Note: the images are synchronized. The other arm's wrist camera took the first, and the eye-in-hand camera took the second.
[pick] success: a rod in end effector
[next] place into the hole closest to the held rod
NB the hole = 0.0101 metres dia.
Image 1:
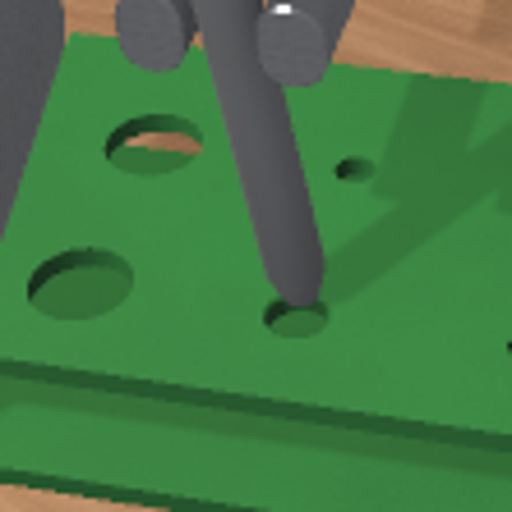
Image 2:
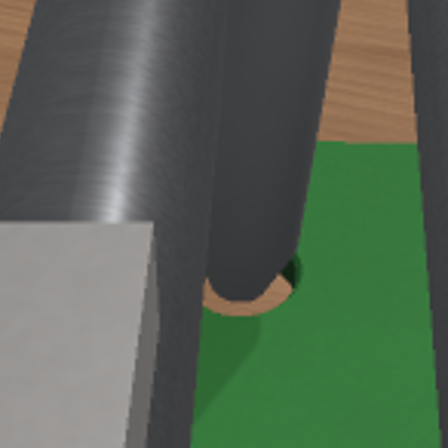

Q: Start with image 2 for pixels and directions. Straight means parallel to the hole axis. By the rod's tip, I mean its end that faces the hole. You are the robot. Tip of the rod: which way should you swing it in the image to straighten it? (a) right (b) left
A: a
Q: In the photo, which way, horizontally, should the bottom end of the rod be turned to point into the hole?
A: Right
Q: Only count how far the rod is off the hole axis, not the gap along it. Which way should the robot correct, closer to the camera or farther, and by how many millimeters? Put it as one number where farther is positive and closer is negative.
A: +3 mm
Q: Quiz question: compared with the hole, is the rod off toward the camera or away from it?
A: Toward it
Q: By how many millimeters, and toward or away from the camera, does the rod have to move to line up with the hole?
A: 3 mm away from the camera.
